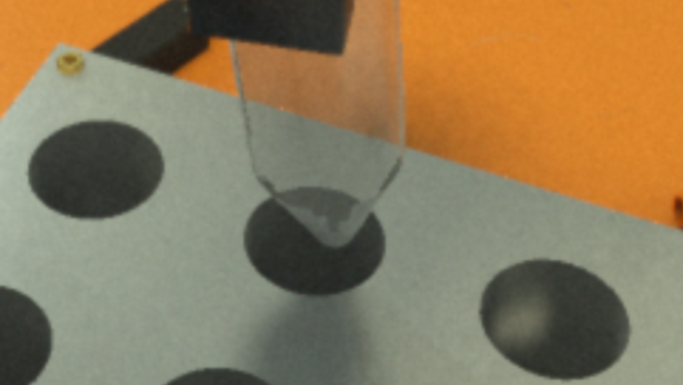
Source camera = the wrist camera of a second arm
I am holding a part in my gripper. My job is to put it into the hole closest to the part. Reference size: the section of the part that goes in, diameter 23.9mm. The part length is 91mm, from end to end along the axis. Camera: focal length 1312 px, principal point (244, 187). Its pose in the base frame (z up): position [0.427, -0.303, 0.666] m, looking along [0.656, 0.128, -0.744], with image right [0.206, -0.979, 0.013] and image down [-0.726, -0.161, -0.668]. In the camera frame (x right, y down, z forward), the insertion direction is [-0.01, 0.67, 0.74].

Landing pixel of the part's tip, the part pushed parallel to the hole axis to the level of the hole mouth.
(333, 258)
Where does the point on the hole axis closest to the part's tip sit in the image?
(316, 213)
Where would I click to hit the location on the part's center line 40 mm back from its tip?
(317, 64)
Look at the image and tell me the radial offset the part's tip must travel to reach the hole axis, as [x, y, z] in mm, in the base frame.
[3.5, 3.8, 0.0]
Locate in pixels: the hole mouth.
(314, 239)
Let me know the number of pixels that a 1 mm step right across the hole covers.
5.8
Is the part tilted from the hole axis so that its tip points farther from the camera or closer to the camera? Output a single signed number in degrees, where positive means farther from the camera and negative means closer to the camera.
4
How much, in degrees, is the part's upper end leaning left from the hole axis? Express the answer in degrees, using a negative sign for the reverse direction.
7
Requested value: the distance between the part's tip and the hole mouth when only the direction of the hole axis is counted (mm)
7 mm
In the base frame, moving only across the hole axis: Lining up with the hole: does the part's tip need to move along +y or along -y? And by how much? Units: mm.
+y, 4 mm
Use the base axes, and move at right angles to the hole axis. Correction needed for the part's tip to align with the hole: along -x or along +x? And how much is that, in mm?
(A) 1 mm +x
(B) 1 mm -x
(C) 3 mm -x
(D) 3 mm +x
D
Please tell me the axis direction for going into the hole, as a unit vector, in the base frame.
[0.00, 0.00, -1.00]
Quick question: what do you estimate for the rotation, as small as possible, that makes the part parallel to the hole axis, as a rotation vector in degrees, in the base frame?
[7, 4, 0]
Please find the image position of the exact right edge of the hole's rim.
(385, 245)
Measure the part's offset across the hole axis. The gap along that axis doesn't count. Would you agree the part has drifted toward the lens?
Yes
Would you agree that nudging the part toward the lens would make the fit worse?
Yes
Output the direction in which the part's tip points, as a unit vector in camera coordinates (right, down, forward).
[0.12, 0.63, 0.77]
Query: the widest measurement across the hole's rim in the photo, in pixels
142 px
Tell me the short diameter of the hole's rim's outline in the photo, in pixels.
109 px
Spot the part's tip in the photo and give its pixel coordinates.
(335, 232)
